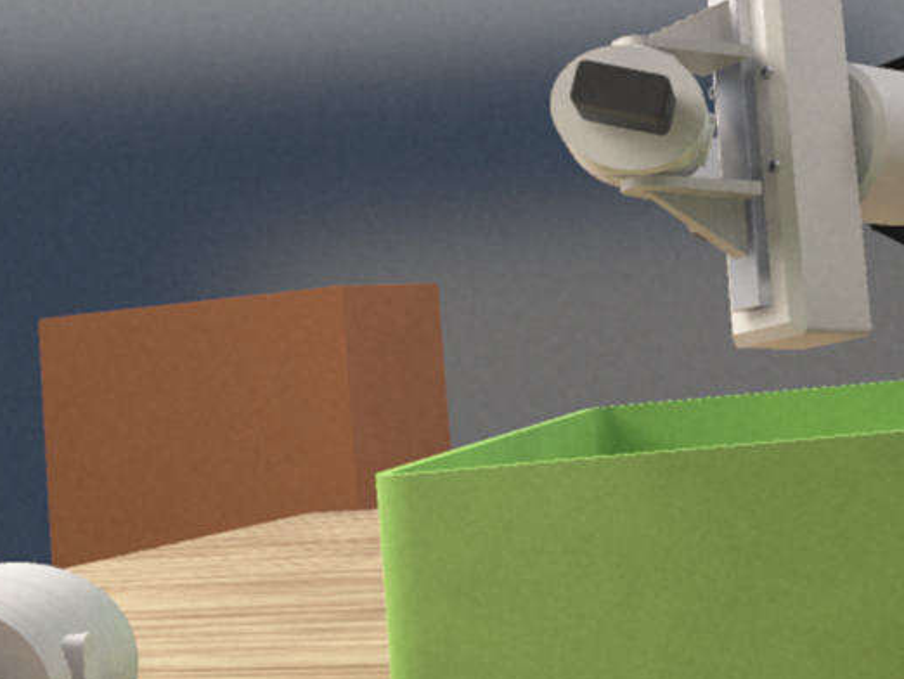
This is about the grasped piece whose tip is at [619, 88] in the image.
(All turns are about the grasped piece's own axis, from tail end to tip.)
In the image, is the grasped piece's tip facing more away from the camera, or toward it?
toward
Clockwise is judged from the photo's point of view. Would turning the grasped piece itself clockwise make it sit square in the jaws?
no
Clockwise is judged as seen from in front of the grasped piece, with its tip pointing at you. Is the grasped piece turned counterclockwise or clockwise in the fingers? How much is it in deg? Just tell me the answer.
16.6° clockwise
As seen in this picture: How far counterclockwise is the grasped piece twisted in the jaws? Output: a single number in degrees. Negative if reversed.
-16.6
